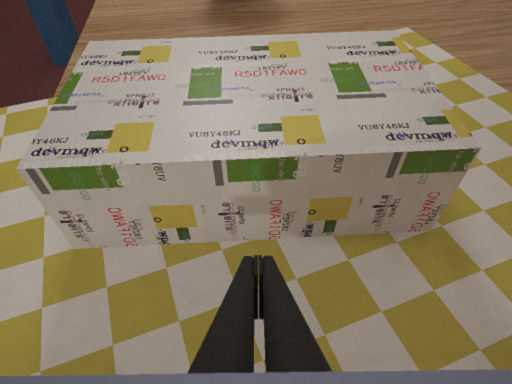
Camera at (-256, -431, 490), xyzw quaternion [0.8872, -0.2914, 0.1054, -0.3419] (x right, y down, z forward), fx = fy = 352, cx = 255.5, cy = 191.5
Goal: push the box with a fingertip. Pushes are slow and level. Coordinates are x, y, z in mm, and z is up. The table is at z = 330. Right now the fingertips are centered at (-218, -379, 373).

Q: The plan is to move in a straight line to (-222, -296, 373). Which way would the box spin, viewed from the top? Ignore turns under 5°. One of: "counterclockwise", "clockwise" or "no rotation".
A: clockwise

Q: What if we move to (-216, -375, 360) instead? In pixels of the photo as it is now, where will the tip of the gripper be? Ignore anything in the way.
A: (256, 282)

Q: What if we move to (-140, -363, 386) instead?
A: (375, 142)

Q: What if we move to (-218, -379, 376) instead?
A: (258, 271)

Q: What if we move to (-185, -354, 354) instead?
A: (283, 219)
